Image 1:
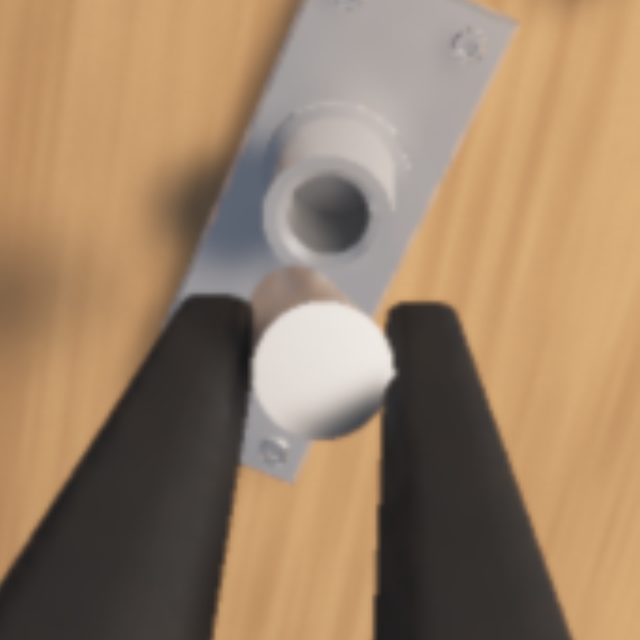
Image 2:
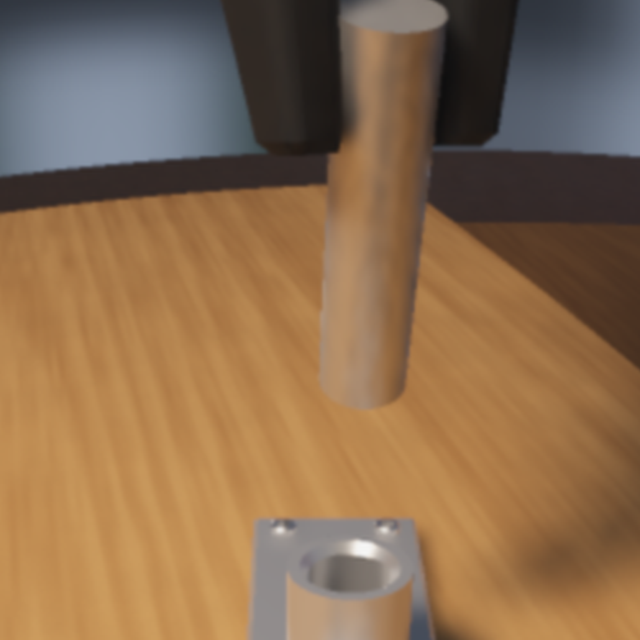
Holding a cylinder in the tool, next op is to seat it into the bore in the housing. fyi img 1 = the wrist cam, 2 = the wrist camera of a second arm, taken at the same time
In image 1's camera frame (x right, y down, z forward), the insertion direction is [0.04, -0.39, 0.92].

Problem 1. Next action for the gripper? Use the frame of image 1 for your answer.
Tilt the cylinder's tail end 3.6° to the left and 19.2° further from the camera, pivoting on its leading end. Shift the cylinder 1.9 mm to the right and 2.9 mm nearer to the camera. Then push it straight in.
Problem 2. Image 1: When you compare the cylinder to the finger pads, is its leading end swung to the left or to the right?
Left
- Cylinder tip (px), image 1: [295, 313]
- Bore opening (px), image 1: [327, 218]
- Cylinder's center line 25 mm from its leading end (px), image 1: [306, 335]
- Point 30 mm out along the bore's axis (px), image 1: [313, 306]
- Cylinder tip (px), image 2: [362, 380]
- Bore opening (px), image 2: [350, 566]
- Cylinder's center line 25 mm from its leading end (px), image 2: [374, 221]
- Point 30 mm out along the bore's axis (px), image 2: [355, 362]
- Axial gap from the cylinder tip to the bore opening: 26.3 mm
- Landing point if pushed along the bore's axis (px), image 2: [357, 554]
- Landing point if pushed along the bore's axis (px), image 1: [310, 235]
